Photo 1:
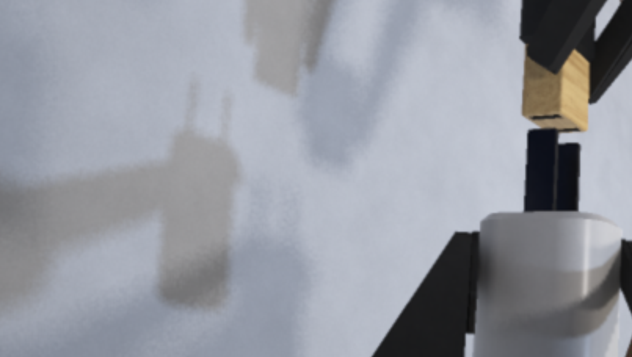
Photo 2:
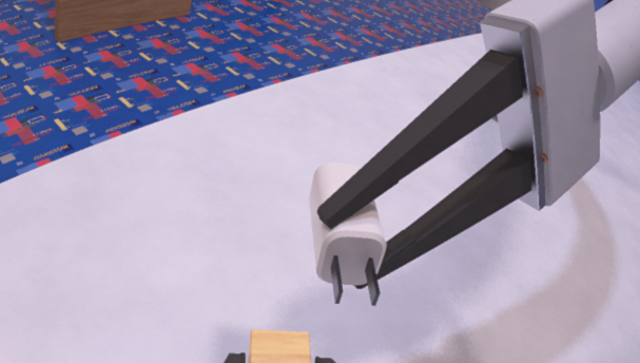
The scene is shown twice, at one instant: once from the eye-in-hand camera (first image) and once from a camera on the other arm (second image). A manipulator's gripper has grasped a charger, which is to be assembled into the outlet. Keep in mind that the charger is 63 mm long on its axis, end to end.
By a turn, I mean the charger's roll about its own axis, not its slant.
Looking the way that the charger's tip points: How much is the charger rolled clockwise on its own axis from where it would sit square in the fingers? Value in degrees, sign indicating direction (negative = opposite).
-28.9

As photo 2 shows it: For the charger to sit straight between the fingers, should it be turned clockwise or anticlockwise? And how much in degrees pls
Anticlockwise, 28.9°

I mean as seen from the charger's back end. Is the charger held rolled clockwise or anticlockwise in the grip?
Anticlockwise

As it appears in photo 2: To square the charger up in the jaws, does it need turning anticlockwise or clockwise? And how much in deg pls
Anticlockwise, 28.9°
